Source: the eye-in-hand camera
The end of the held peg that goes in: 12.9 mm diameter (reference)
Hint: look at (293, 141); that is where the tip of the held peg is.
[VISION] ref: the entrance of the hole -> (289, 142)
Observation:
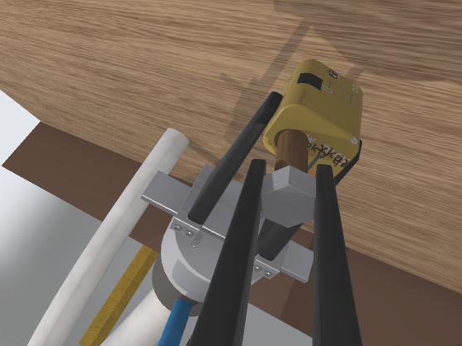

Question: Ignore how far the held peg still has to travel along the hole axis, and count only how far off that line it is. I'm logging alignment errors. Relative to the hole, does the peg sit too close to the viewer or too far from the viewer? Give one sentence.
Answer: It sits too close to the viewer.
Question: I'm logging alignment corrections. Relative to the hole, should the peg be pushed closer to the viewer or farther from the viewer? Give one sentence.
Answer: It should be pushed farther from the viewer.
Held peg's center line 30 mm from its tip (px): (289, 189)
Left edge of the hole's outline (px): (274, 137)
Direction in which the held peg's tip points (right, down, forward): [0.08, -0.59, 0.80]
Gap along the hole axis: 1.0 mm
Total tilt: 7.6°
